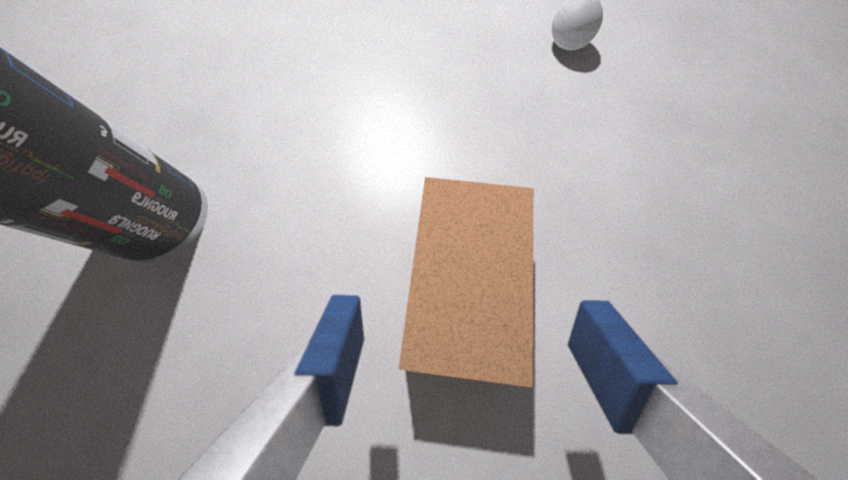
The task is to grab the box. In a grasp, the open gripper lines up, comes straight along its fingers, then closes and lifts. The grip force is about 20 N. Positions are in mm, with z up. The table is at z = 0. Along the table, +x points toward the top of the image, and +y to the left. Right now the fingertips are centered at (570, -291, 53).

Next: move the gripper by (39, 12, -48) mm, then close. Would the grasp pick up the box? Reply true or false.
false

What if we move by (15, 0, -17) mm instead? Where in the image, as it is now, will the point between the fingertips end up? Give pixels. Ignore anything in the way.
(460, 283)

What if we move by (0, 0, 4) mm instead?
(469, 320)

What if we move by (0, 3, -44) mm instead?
(448, 327)

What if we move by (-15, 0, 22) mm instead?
(482, 380)

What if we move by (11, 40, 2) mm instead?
(348, 286)

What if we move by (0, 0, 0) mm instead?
(467, 321)

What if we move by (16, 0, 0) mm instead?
(465, 272)
